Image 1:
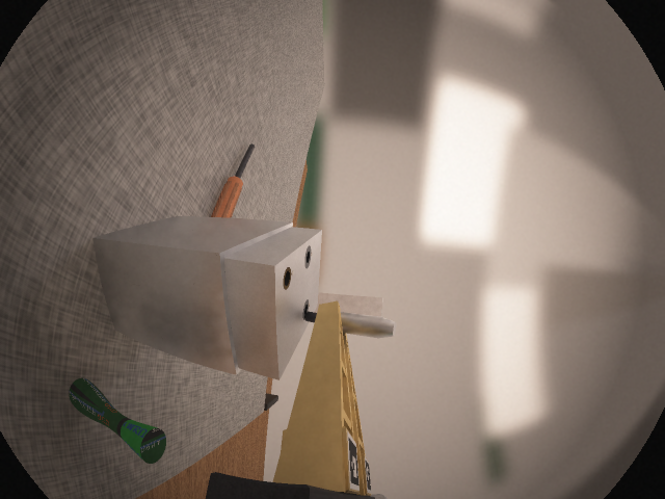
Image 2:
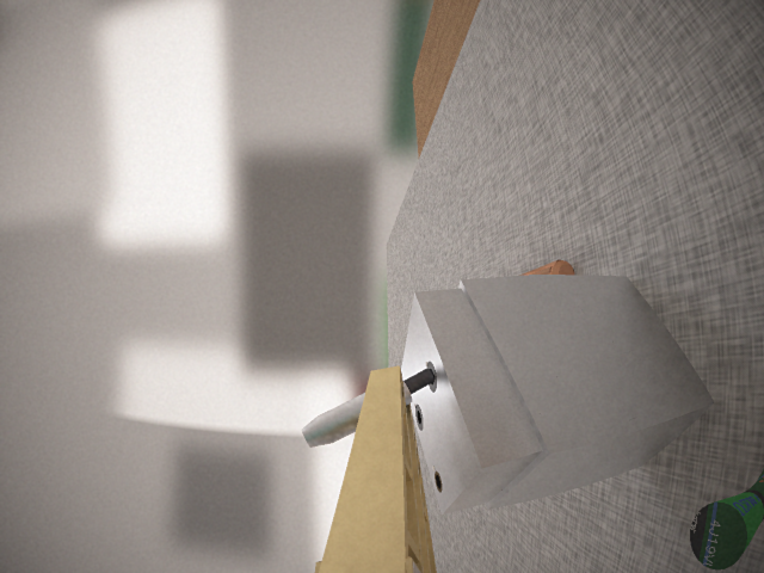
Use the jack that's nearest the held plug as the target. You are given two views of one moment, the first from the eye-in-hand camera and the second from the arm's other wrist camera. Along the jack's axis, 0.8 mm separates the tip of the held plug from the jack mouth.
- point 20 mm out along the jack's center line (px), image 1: [342, 315]
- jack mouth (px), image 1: [305, 309]
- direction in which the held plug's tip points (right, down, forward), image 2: [0.87, -0.39, 0.29]
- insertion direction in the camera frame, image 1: [-0.98, -0.11, 0.17]
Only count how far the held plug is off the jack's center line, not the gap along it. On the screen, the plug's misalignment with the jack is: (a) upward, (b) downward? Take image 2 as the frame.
(a) upward
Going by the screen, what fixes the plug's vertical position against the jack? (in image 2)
Bring it lower
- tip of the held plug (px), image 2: [432, 374]
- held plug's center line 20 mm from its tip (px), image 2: [381, 401]
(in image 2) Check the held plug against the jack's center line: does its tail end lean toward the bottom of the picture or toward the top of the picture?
down
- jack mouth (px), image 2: [431, 376]
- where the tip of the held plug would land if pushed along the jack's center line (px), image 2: [434, 373]
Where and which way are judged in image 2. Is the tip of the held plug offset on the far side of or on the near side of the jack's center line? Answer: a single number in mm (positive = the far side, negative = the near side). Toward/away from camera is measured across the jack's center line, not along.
-3
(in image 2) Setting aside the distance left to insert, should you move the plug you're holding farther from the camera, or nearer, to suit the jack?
Farther
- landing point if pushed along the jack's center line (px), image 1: [305, 315]
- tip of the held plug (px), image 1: [306, 316]
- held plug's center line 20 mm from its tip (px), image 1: [340, 321]
